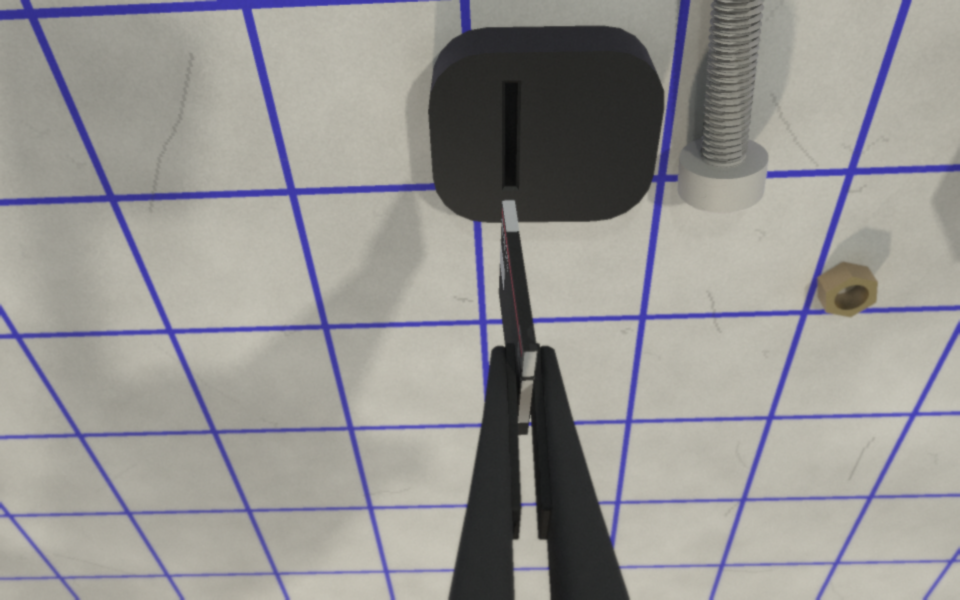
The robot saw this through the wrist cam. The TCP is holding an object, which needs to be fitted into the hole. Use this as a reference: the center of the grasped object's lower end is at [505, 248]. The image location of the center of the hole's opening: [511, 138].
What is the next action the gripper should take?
Swing the object's rear end 4 degrees to the left and 10 degrees toward the viewer, pivoting on its leading end. Move the object 2.0 mm to the right and 5.0 mm toward the viewer. Then slide it straight in.
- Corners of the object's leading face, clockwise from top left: [502, 200], [514, 199], [509, 291], [498, 291]
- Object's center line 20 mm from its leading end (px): [517, 335]
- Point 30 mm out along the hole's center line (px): [515, 218]
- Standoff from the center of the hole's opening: 32.4 mm
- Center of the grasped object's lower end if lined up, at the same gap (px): [516, 225]
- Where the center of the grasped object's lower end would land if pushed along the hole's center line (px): [502, 159]
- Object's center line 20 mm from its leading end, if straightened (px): [508, 322]
